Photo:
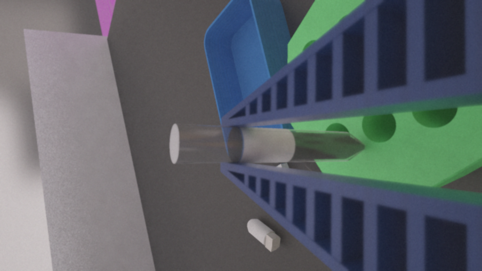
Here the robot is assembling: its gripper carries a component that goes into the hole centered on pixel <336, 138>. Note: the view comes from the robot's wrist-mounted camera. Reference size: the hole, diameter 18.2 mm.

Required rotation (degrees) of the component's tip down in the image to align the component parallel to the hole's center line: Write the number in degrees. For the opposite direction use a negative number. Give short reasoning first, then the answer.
Tip at (363, 146)
50 mm back along its center line: (286, 145)
If it were straight, that would be at (297, 160)
The difference has a component of 17.0 px up in the image
At about 2.25 px/mm, that's 17.0 / 2.25 = 7.6 mm
Its back end leans asin(7.6 / 50) = 9° that way, so its tip points down in the image
=> -9
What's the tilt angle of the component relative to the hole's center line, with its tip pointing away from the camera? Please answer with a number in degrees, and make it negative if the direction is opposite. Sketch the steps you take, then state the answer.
If it were straight, the component would be seen about 33° from end-on
It's seen about 41° from end-on
Its back end leans 41 - 33 = 8° away from the camera, so its tip points towards the camera
=> -8
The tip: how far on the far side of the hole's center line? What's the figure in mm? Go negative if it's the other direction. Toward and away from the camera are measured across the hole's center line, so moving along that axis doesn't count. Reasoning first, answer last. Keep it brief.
Tip at (363, 146), hole at (336, 138)
Gap along the axis ≈ 0.5 mm
Pushed straight in, it lands at (364, 146)
Its miss has a component of 24.6 px towards the camera
Scale that way ≈ 1.56 px/mm
Offset = 24.6 / 1.56 = 15.8 mm
=> -15.8
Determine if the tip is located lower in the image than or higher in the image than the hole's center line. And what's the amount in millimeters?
Lower, 7.4 mm
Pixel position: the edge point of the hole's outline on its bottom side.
(340, 153)
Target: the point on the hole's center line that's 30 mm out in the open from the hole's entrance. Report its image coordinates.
(300, 144)
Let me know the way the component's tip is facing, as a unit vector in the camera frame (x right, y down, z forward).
[0.89, 0.03, 0.45]
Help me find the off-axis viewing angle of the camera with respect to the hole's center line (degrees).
37°
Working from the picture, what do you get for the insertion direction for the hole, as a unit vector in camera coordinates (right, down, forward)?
[0.81, -0.10, 0.57]
